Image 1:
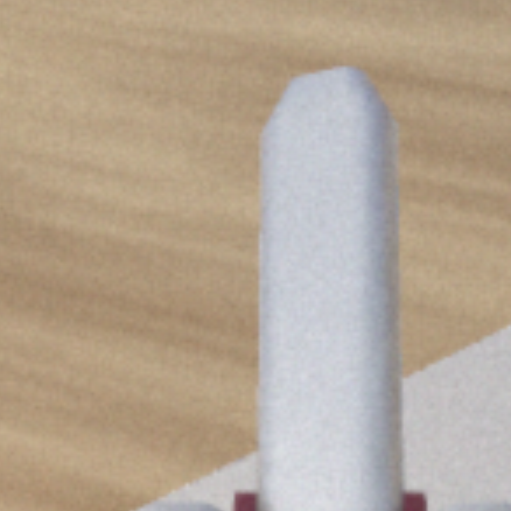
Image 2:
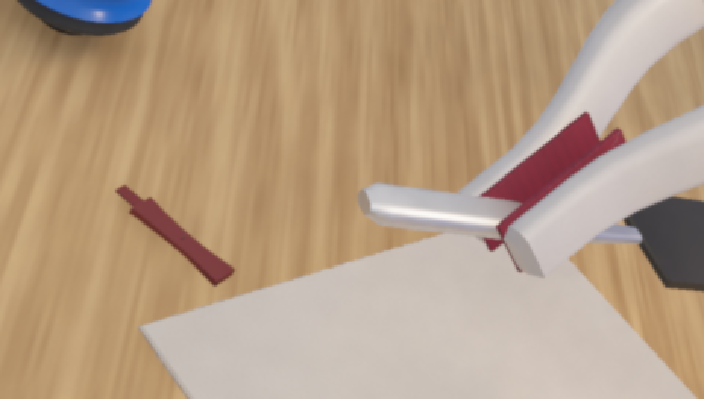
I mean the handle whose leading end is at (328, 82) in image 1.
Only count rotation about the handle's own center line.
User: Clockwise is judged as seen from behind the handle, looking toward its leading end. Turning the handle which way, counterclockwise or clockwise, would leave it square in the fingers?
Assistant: Clockwise
